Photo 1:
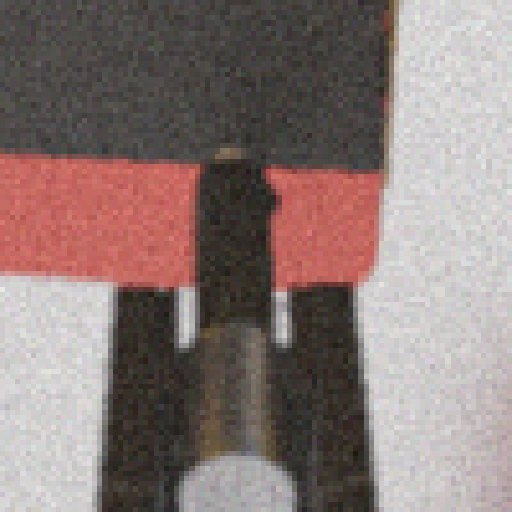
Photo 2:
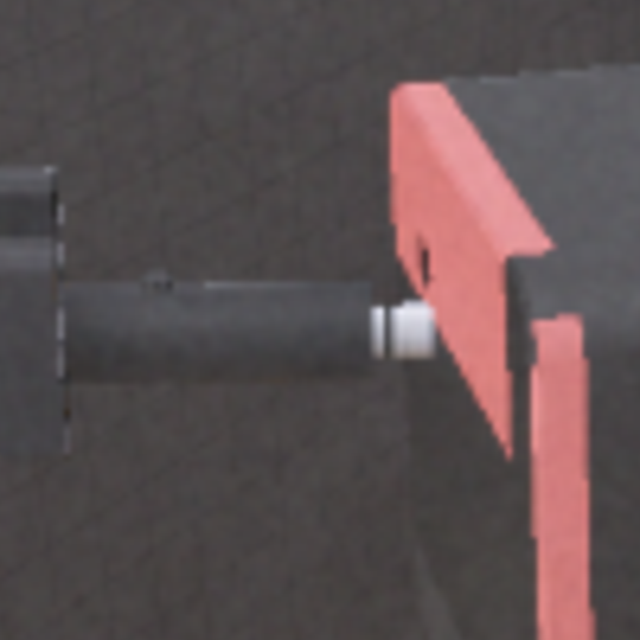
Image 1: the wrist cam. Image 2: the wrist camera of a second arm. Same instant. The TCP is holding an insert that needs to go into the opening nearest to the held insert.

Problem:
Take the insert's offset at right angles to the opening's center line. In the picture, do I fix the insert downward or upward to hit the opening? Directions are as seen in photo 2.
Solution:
Fix it upward in the picture.

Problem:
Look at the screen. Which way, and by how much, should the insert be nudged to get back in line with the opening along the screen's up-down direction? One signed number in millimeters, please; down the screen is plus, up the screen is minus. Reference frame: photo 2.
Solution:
-5.2 mm

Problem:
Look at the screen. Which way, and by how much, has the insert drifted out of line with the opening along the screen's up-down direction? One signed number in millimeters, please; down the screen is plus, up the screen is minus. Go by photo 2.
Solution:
+5.2 mm

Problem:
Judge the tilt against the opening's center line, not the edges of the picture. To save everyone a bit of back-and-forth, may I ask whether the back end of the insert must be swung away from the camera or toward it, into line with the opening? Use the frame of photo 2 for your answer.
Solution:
Toward

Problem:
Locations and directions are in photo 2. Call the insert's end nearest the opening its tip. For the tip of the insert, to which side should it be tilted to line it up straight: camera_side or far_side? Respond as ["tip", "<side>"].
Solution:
["tip", "far_side"]

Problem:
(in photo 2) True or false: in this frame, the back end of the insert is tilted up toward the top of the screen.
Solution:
True

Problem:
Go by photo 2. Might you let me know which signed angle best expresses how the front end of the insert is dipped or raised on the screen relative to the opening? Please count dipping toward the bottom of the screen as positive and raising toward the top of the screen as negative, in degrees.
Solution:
+5°
